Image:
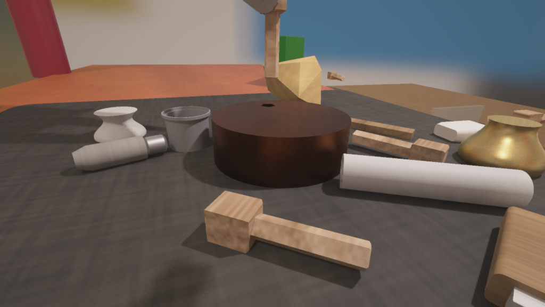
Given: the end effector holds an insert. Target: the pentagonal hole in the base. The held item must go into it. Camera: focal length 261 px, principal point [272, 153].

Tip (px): [271, 78]
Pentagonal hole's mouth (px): [268, 105]
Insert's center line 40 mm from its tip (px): [272, 16]
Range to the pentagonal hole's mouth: 19.9 cm
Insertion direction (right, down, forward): [-0.02, 0.92, 0.40]
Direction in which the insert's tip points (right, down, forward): [-0.02, 0.95, 0.31]
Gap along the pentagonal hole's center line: 19.8 mm
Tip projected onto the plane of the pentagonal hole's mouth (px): [270, 105]
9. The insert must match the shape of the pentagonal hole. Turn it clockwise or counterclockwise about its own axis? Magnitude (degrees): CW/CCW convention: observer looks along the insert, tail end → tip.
Hard to tell from this view: probably between 48 degrees clockwise and 14 degrees clockwise. A closer look or another angle would help.
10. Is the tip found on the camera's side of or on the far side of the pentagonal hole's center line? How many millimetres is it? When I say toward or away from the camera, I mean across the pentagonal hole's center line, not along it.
Unclear from this view: probably between 10.0 mm to the camera's side and 4.0 mm to the far side. I'd look again from closer, or from another side.
